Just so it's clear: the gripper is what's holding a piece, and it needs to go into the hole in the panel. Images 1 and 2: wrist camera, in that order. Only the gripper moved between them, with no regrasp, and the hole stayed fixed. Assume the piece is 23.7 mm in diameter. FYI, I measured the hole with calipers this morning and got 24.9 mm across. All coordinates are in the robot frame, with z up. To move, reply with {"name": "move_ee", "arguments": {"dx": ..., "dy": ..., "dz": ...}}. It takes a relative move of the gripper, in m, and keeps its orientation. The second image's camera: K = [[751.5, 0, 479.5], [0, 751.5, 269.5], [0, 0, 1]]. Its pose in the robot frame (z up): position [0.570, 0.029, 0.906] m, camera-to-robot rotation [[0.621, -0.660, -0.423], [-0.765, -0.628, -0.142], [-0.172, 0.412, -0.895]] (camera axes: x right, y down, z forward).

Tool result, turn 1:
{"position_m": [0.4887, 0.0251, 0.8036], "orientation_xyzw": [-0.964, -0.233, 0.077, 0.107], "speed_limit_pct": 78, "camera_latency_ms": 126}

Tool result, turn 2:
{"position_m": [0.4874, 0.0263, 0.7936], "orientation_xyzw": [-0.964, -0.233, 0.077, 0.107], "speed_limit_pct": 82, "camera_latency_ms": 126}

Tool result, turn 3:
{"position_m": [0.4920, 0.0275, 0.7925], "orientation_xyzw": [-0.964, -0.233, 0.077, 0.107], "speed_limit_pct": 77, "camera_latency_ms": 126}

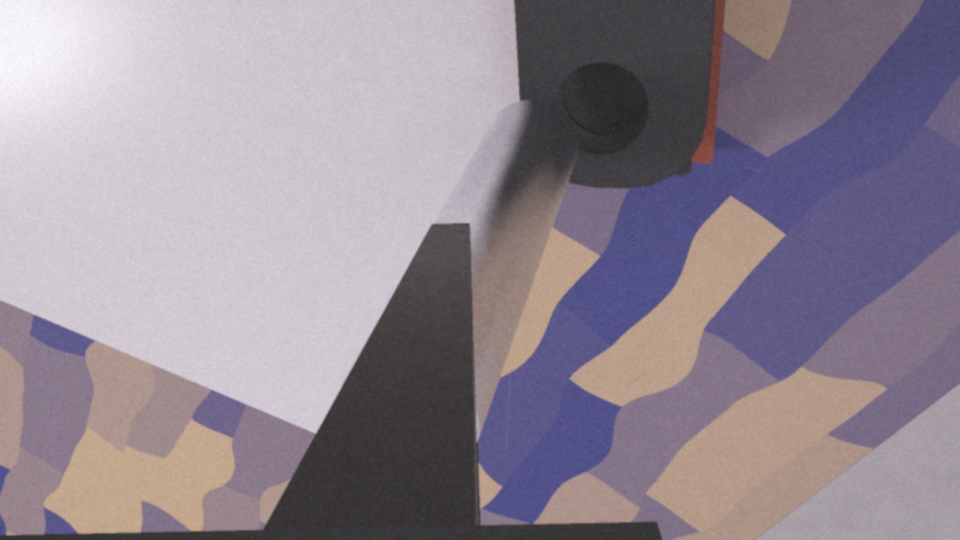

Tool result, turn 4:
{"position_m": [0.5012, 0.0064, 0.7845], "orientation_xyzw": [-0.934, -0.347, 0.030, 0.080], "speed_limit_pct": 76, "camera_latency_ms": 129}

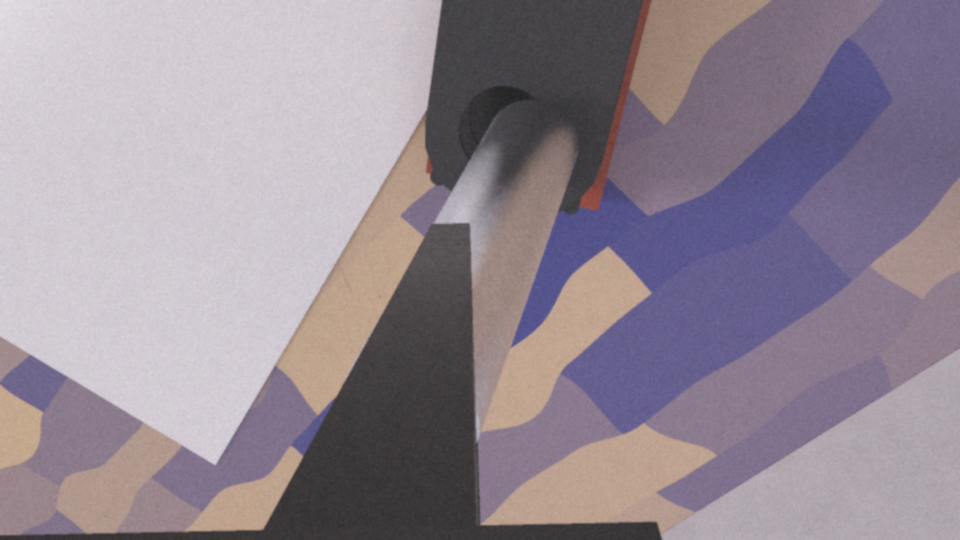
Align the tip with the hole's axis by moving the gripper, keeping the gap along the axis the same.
{"name": "move_ee", "arguments": {"dx": -0.0052, "dy": 0.0068, "dz": 0.0000}}
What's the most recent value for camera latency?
129 ms
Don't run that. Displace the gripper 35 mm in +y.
{"name": "move_ee", "arguments": {"dx": 0.0000, "dy": 0.0350, "dz": 0.0000}}
